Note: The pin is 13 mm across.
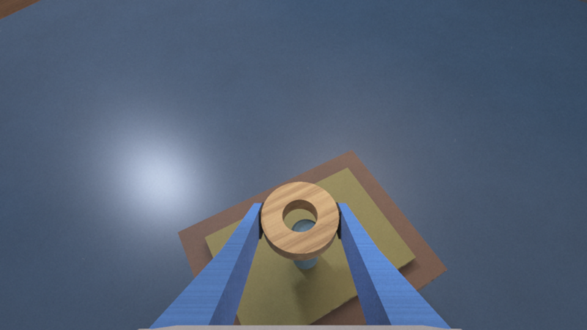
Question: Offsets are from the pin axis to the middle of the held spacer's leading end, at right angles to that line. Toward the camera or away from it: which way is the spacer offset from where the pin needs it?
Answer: Away

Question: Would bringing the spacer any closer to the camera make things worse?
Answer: No

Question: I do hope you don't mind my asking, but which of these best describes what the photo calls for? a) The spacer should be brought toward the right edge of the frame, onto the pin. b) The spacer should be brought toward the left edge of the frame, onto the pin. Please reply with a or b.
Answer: a

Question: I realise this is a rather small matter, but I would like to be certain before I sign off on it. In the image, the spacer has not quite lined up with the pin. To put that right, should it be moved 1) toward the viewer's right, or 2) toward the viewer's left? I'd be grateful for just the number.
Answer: 1

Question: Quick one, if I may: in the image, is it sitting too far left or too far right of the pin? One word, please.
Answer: left
